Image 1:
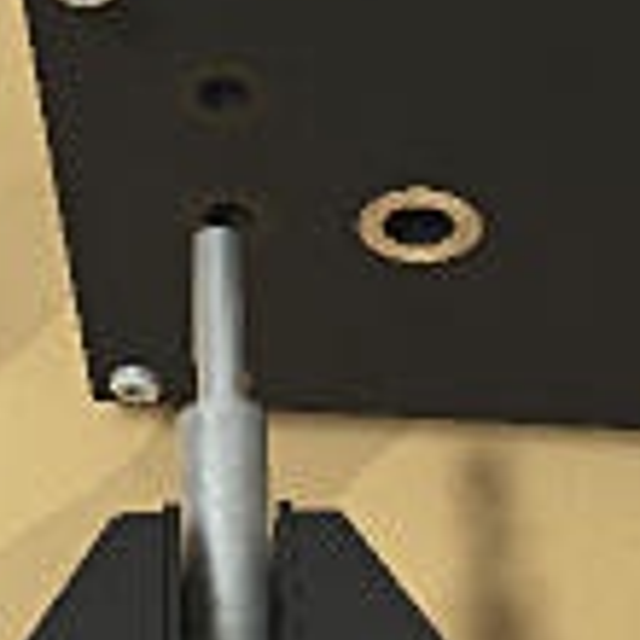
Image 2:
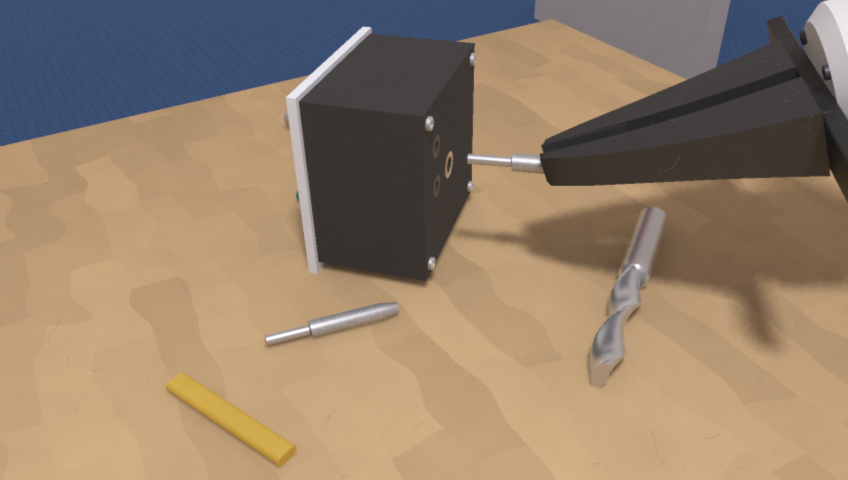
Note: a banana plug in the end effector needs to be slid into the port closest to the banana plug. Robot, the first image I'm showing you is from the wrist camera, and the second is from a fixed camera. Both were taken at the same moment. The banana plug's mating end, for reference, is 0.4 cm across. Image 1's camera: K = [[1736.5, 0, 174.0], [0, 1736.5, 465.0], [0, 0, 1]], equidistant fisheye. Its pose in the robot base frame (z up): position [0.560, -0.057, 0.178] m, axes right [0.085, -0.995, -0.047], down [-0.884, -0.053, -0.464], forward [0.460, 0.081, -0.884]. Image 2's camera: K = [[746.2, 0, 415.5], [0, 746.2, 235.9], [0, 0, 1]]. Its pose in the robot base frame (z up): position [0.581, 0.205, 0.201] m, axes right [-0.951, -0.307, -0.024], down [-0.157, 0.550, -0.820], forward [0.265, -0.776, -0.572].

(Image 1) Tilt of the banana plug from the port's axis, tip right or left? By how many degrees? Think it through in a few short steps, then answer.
Tip at (216, 235)
30 mm back along its center line: (226, 556)
If it were straight, that would be at (188, 556)
The difference has a component of 38.1 px right
At about 13.06 px/mm, that's 38.1 / 13.06 = 2.9 mm
Its rear end leans asin(2.9 / 30) = 6° that way, so its tip points left
Answer: left, 6°
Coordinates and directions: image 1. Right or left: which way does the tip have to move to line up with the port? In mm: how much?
left, 0.4 mm
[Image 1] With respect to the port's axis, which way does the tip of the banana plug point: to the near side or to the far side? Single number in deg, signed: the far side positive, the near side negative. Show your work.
Tip at (216, 235)
30 mm back along its center line: (226, 556)
If it were straight, that would be at (188, 556)
The difference has a component of 1.7 px to the near side
At about 5.41 px/mm, that's 1.7 / 5.41 = 0.3 mm
Its rear end leans asin(0.3 / 30) = 1° that way, so its tip points to the far side
Answer: 1
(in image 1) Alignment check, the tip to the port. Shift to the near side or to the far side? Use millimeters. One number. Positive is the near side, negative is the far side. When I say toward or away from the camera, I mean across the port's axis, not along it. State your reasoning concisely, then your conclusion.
Image 1: tip at (216, 235), port at (224, 95)
Image 2: tip at (466, 158), port at (436, 146)
Let g be the gap along the axis, d the offset away from image 1's camera, and s the offset to the right in image 1
s ≈ 0.4 mm
In image 1 it looks 12.0 mm out along the axis: 0.77 g + 0.64 d = 12.0
In image 2 it looks 3.2 mm across the axis (down is positive): 0.91 d - 0.42 s = 3.2
Solving: g = 12.5 mm, d = 3.7 mm
Answer: 3.7
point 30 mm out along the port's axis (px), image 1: (197, 391)
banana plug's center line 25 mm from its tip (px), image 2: (530, 163)
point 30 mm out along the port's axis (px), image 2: (510, 156)
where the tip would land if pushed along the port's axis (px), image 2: (436, 154)
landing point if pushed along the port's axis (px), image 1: (226, 122)
